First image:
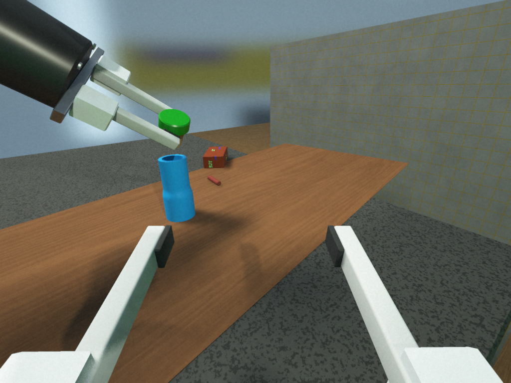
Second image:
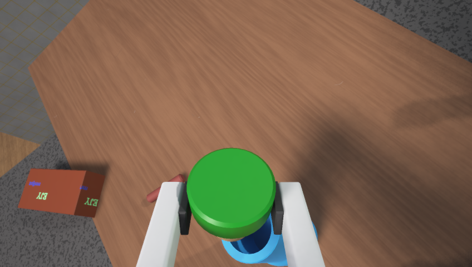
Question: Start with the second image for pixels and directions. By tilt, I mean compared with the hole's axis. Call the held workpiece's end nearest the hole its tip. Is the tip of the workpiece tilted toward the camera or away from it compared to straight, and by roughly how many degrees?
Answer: Away from the camera, 21.9°
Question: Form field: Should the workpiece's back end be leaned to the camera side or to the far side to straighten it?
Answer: The back end should be leaned 21.9° to the far side.
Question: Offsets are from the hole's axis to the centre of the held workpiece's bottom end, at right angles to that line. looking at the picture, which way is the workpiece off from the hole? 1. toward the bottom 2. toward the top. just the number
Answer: 2
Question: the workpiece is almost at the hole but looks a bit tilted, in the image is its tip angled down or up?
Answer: its tip is angled down.
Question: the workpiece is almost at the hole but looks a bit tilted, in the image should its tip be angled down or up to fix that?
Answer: its tip should be angled up.
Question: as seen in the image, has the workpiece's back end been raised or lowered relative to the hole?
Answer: it's been raised.
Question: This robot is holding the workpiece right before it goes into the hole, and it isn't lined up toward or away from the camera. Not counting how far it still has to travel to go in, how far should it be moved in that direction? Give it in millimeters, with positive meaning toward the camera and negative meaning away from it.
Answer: +1.5 mm
